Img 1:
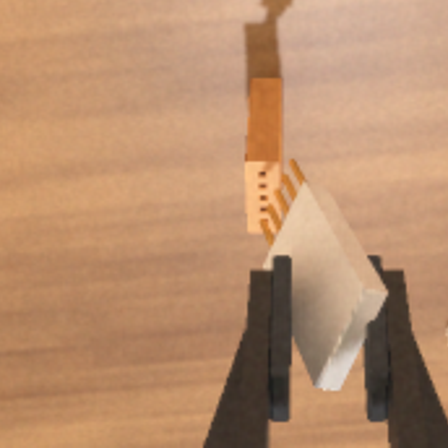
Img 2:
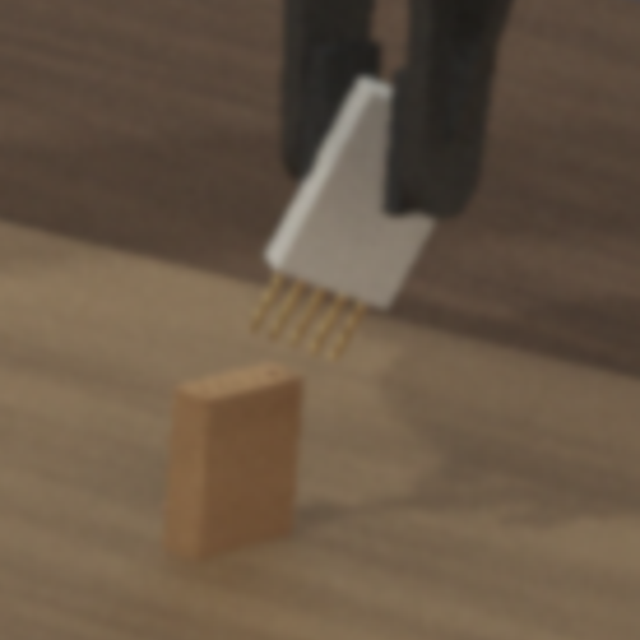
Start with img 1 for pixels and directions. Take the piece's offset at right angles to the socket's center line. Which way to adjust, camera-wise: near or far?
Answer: Far.
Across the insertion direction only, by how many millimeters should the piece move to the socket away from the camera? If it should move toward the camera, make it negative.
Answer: +5.6 mm
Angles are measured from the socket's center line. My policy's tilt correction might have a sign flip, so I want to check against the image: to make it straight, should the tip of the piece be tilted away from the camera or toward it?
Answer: The tip should be tilted toward the camera.
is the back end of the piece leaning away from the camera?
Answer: no
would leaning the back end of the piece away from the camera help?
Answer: yes
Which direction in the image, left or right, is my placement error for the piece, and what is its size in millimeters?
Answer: Right, 2.0 mm
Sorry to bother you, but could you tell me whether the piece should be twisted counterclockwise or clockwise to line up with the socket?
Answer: Counterclockwise
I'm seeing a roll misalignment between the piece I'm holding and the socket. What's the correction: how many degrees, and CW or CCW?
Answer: 28.6° CCW
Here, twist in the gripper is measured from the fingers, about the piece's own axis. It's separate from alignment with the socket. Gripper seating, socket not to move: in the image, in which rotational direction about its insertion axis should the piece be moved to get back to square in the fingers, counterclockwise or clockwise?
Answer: Counterclockwise
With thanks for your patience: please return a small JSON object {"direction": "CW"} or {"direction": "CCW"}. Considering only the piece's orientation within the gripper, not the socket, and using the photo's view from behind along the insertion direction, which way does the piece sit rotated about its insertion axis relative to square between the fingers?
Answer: {"direction": "CW"}
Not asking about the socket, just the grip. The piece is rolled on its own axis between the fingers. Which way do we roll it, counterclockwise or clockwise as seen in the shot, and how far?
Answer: Counterclockwise, 26.4°
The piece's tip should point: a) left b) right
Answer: b
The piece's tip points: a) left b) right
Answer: a
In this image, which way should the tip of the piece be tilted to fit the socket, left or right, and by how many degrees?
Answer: Right, 18.2 degrees
